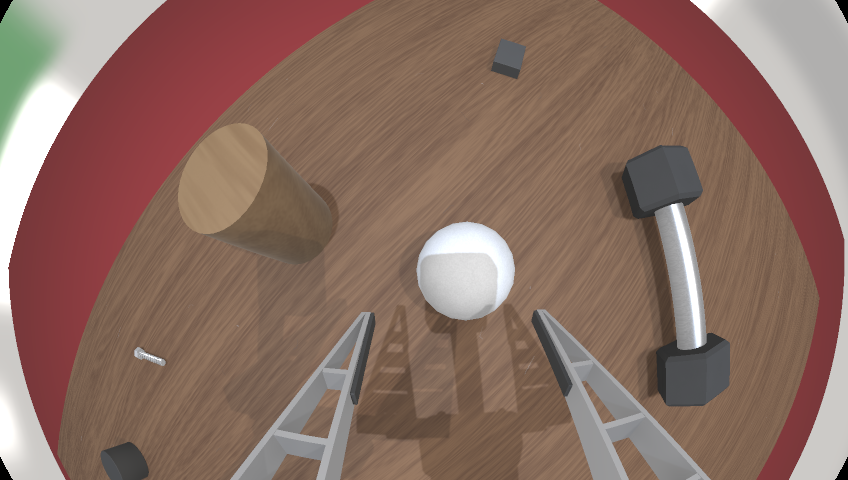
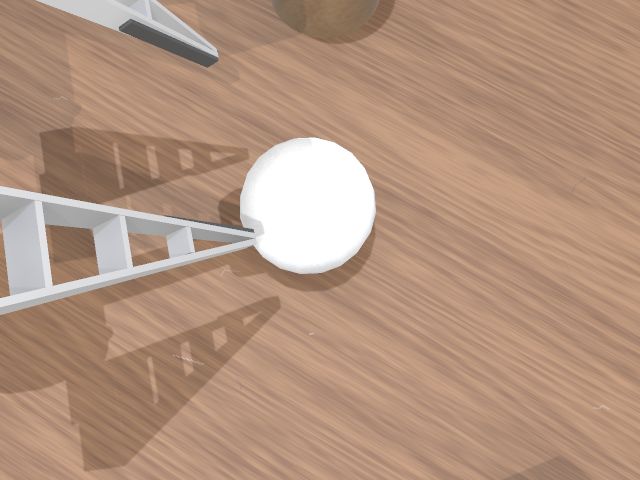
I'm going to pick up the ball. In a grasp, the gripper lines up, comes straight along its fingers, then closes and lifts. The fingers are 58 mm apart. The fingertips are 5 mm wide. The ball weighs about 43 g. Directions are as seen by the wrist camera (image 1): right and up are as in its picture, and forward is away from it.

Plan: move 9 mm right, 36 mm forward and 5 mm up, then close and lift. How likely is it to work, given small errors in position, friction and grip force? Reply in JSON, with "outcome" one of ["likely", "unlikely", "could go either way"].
{"outcome": "could go either way"}
